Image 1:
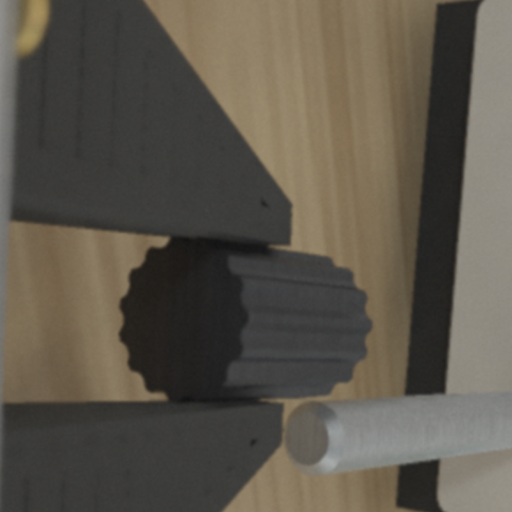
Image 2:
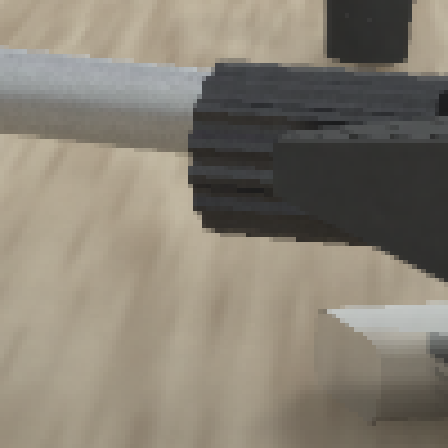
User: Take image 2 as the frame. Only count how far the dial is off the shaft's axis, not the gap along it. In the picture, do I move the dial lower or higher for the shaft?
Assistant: Move it higher in the picture.

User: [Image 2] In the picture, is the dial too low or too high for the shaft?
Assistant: It's too low in the picture.

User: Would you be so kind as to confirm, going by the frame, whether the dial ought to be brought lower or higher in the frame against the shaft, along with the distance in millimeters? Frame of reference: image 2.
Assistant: Higher, 3 mm

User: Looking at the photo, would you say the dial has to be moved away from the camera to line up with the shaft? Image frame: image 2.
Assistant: Yes

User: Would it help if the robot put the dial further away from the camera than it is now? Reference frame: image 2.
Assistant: Yes

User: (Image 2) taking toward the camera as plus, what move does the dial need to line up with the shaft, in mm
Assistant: -12 mm
